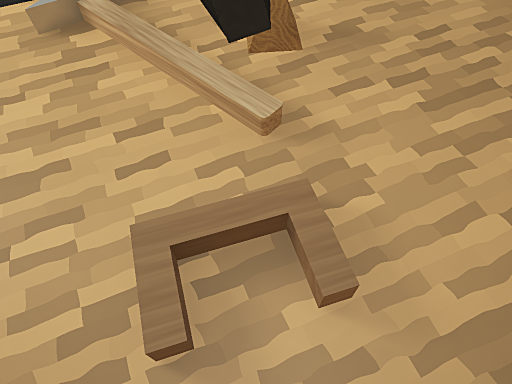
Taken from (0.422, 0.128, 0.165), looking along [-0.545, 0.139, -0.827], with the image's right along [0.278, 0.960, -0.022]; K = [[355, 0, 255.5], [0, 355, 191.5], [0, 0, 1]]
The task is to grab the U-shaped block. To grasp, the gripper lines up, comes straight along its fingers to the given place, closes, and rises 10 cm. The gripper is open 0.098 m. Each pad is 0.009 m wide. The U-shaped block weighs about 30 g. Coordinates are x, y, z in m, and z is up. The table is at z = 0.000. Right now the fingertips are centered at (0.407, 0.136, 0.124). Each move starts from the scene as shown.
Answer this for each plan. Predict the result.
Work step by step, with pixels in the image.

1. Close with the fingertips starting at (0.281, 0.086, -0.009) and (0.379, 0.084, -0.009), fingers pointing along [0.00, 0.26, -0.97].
Open fingertips: (130, 186) and (146, 356)
Their height above the table: -0.009 m
Way in: a finger hits the table at (125, 367).
Answer: A finger hits the table on the way in.

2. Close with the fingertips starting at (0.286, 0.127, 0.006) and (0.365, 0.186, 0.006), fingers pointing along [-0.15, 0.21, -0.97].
Open fingertips: (196, 162) and (345, 256)
Their height above the table: 0.006 m
Way in: a finger hits the U-shaped block at (348, 263).
Answer: A finger hits the U-shaped block on the way in.

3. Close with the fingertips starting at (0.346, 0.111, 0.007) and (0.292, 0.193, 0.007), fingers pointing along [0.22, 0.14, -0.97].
Open fingertips: (185, 261) and (307, 143)
Their height above the table: 0.007 m
Way in: a finger hits the U-shaped block at (167, 246).
Answer: A finger hits the U-shaped block on the way in.
